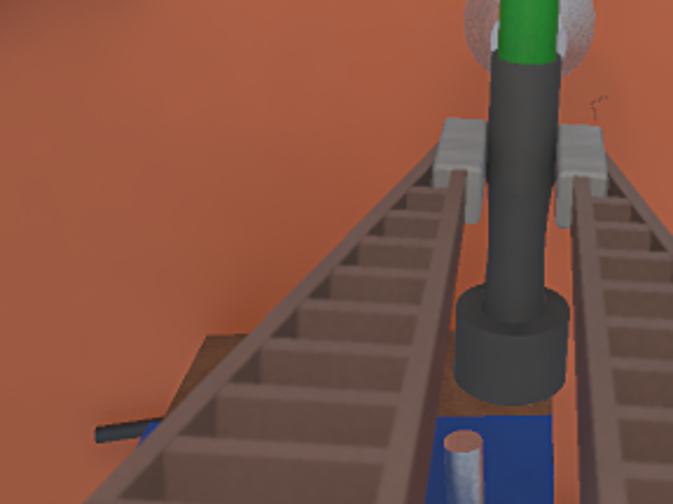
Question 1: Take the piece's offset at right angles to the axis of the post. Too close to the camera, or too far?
Too close.
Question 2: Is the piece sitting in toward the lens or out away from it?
in
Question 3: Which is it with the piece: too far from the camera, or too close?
Too close to the camera, 2.1 mm.
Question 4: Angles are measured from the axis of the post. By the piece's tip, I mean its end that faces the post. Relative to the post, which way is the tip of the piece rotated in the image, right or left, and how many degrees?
Left, 4.7 degrees
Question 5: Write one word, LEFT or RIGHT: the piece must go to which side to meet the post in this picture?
LEFT
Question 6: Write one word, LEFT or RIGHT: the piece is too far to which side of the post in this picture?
RIGHT
